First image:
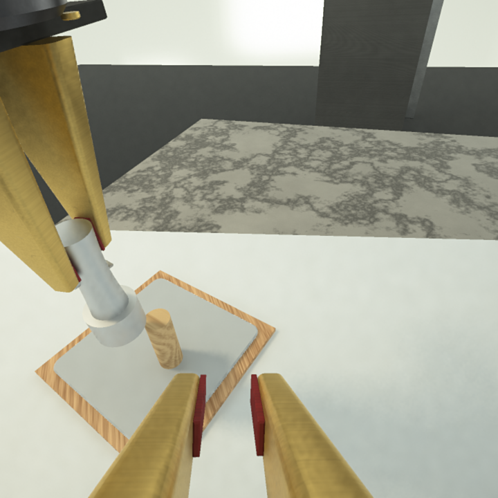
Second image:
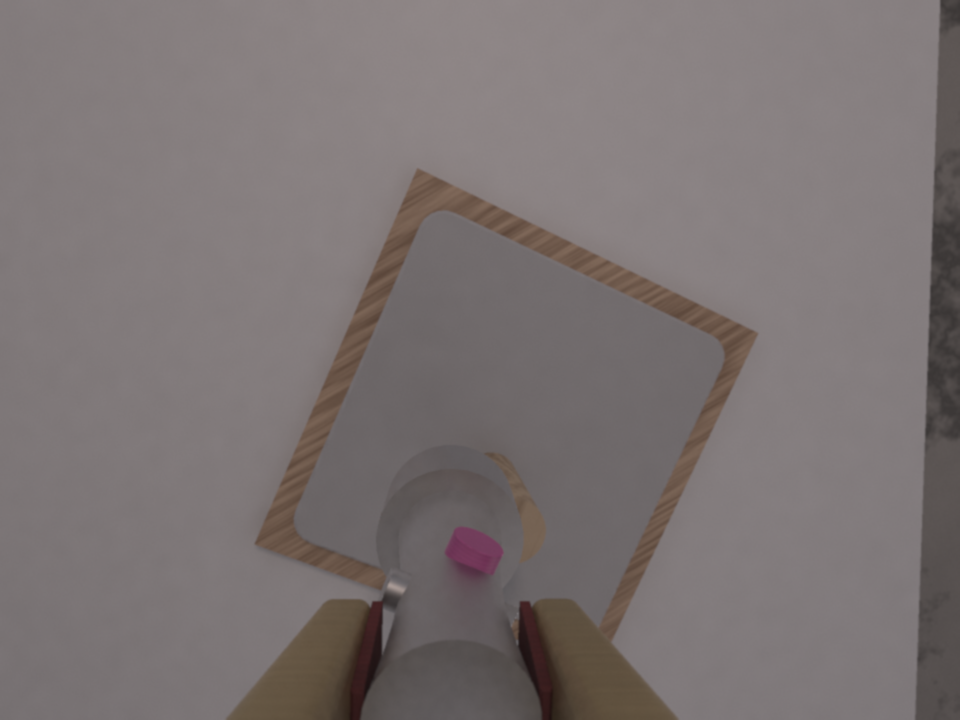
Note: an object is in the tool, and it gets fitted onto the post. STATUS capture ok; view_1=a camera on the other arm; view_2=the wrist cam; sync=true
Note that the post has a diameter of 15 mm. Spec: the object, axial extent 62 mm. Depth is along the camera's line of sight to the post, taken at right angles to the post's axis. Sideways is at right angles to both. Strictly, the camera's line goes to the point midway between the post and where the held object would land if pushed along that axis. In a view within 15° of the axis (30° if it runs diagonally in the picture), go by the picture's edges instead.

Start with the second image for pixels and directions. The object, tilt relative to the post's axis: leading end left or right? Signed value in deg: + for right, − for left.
3.0

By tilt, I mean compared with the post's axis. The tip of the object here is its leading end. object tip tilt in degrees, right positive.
3.0

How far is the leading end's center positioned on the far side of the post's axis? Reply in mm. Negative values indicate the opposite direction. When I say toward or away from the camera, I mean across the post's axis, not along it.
-14.0

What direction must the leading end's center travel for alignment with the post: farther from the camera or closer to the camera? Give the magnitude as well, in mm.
14.0 mm farther

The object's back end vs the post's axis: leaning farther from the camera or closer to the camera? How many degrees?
1.3° closer

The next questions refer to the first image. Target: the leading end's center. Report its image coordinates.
(121, 325)

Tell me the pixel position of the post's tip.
(156, 318)

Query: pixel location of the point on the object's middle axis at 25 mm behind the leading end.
(103, 294)

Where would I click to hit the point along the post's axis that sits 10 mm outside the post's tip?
(152, 307)

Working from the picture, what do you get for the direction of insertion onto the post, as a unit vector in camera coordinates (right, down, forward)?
[0.06, 0.78, 0.63]

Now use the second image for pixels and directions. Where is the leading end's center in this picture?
(450, 506)

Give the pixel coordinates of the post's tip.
(512, 532)

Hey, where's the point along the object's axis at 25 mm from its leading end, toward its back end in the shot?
(450, 561)

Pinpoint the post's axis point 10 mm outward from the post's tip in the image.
(520, 551)

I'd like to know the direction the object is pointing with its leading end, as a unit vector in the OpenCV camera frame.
[-0.06, -0.11, 0.99]

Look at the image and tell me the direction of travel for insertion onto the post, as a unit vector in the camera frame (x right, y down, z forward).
[-0.12, -0.12, 0.99]

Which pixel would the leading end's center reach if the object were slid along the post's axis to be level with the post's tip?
(447, 488)

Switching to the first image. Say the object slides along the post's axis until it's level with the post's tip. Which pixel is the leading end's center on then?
(127, 338)
